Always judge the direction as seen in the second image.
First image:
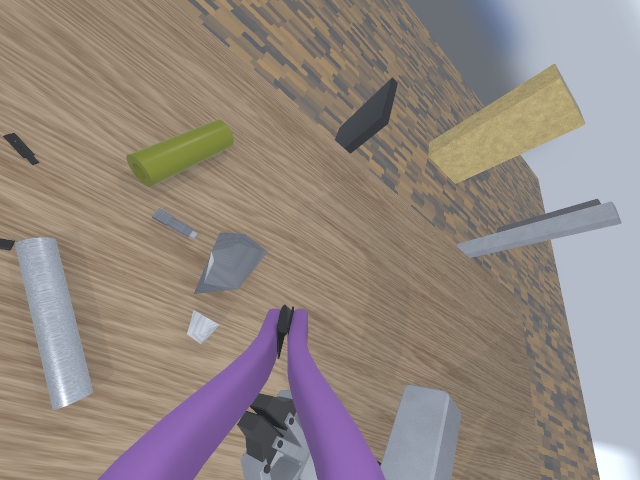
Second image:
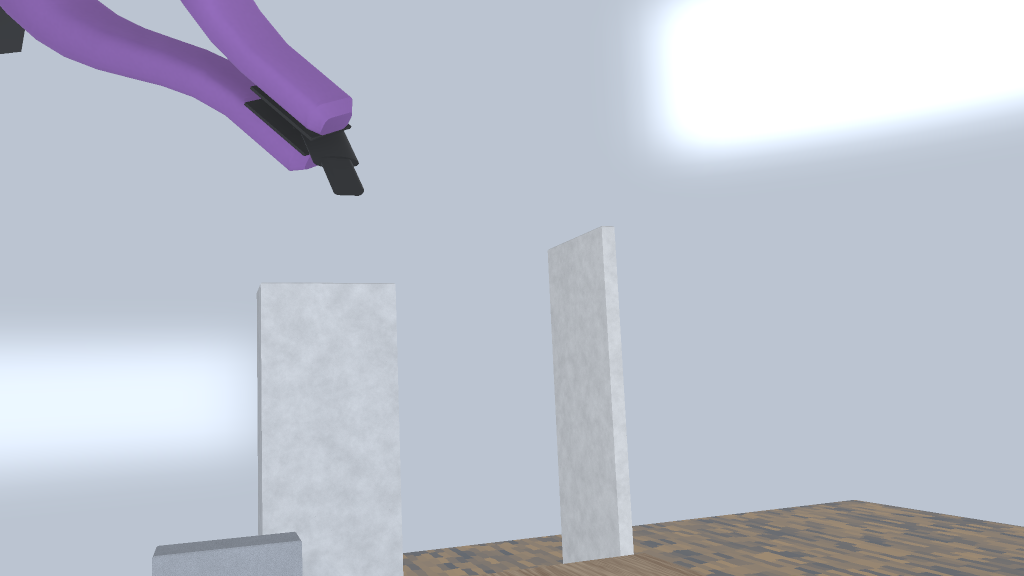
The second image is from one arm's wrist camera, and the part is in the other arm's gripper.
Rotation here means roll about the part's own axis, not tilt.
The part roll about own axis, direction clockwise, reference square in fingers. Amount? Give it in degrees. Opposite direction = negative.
-7

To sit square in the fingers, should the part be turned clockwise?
yes
